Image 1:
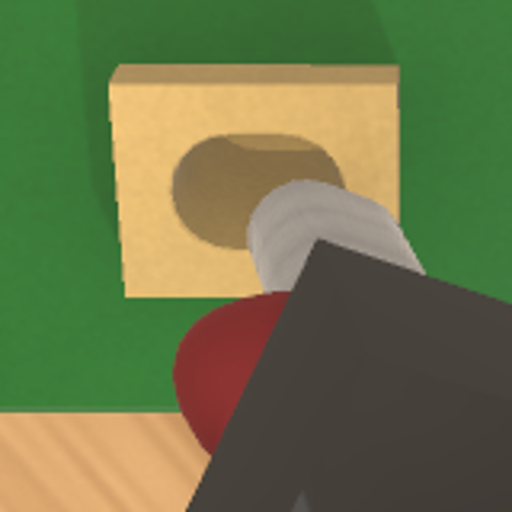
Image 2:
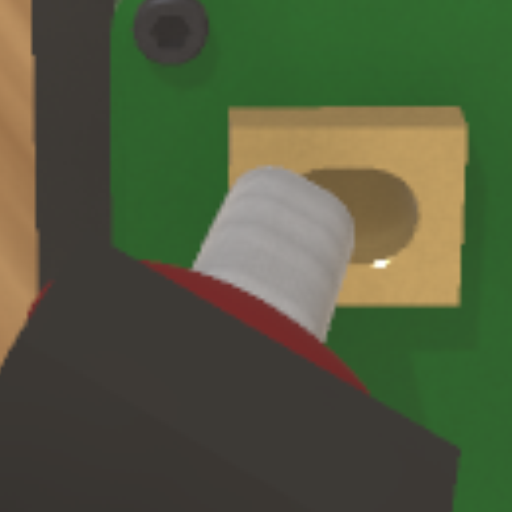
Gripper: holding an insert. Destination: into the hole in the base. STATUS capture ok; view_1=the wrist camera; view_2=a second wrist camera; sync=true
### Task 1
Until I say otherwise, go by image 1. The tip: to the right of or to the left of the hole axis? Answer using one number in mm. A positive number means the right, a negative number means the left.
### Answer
5
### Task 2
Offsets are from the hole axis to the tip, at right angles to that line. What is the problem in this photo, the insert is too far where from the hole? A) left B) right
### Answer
B
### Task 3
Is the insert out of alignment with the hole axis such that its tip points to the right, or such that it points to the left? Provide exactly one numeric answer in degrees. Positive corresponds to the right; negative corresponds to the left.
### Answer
-14
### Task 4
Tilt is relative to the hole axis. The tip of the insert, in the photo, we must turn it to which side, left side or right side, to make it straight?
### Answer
right
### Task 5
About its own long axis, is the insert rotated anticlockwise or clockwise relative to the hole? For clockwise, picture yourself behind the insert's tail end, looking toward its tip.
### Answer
Clockwise
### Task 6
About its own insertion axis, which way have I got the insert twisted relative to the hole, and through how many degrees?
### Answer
Clockwise, through 26 degrees.
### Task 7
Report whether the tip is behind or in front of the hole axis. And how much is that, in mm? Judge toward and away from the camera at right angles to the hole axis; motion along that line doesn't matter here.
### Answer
1 mm behind
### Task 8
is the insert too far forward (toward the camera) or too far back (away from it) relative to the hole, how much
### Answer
too far back, 1 mm
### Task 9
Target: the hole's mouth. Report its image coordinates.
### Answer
(257, 194)
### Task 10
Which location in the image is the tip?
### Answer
(323, 235)
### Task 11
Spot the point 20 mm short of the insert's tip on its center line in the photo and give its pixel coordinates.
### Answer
(383, 370)
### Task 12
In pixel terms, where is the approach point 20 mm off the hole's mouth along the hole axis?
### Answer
(226, 323)
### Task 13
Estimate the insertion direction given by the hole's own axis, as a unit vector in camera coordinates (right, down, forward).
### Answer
[-0.02, -0.39, 0.92]
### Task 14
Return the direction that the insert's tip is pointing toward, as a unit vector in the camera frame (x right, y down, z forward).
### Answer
[-0.27, -0.38, 0.89]
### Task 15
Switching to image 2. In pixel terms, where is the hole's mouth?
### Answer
(346, 218)
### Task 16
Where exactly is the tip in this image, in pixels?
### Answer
(292, 217)
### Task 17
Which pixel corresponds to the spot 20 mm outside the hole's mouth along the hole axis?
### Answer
(369, 348)
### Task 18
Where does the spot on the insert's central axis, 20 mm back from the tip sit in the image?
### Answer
(240, 347)
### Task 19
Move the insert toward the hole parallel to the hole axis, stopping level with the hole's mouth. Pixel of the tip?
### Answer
(290, 199)
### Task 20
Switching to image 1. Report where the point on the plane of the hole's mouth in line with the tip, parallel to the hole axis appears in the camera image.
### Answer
(326, 217)
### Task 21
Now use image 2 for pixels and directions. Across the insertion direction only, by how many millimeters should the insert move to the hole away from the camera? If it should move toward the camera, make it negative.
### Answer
+3 mm
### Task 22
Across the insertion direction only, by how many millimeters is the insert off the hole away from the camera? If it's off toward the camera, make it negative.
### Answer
-3 mm
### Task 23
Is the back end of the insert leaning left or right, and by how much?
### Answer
Left, 14°
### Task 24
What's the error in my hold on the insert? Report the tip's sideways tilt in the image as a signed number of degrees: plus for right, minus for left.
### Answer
14°
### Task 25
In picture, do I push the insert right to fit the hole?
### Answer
Yes
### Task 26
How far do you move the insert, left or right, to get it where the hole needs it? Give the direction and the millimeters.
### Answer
5 mm right
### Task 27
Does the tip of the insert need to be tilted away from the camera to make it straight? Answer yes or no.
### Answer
no
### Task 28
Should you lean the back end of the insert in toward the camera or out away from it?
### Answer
away
